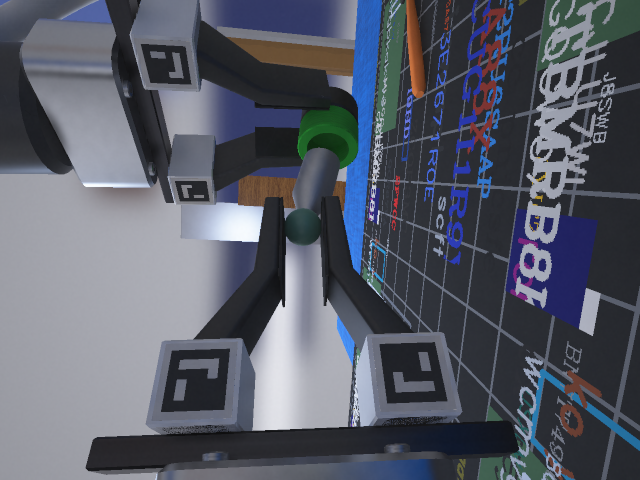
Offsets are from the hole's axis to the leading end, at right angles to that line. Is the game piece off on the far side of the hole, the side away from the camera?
No

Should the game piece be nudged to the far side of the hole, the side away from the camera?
Yes

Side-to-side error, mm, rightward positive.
-1.7 mm

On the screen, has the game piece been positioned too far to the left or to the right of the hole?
It has been positioned too far to the left.

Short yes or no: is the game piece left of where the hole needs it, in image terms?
Yes

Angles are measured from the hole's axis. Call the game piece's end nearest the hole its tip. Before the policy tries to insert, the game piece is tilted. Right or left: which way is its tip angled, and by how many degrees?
Right, 9 degrees

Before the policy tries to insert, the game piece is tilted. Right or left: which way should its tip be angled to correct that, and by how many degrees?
Left, 9 degrees

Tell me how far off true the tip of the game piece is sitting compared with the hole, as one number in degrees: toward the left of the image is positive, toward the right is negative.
-9°
